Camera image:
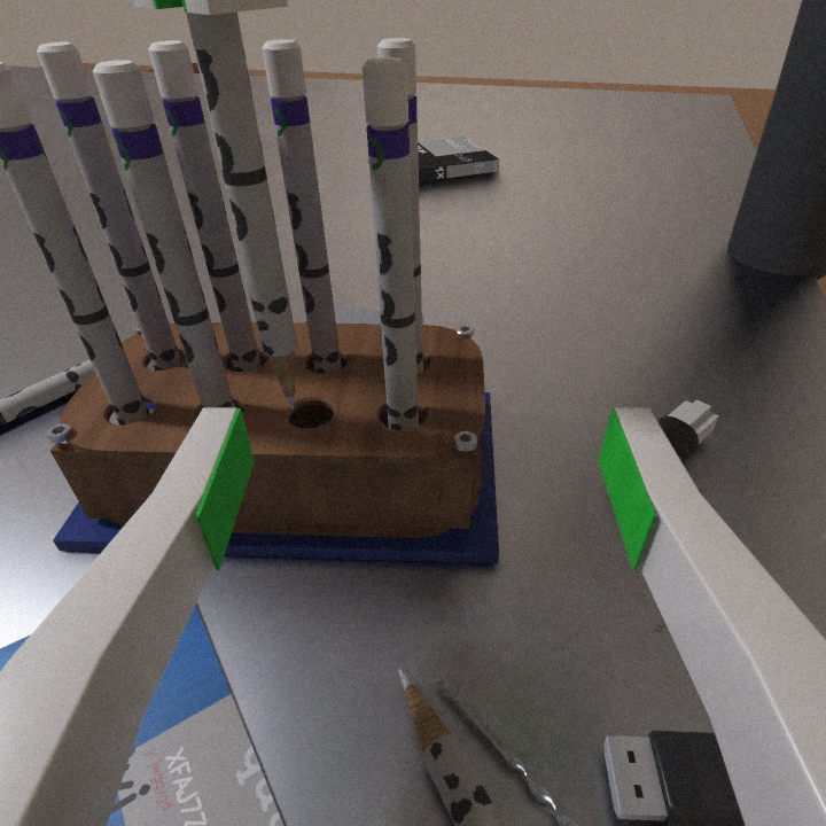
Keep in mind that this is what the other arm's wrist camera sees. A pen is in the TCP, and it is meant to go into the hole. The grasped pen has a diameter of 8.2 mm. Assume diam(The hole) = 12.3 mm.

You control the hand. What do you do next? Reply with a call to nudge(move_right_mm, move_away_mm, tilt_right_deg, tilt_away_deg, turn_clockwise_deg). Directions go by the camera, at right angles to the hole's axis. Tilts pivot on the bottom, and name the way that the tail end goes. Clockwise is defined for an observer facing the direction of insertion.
nudge(4.5, 4.8, 0, 0, 0)
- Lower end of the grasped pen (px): (292, 408)
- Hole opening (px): (310, 412)
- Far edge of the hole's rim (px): (307, 398)
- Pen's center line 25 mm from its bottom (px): (275, 324)
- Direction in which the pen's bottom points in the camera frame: [0.02, 0.78, 0.63]
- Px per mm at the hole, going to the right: 3.8
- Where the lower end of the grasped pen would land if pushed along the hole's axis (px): (296, 426)
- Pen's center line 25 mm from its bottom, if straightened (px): (275, 324)
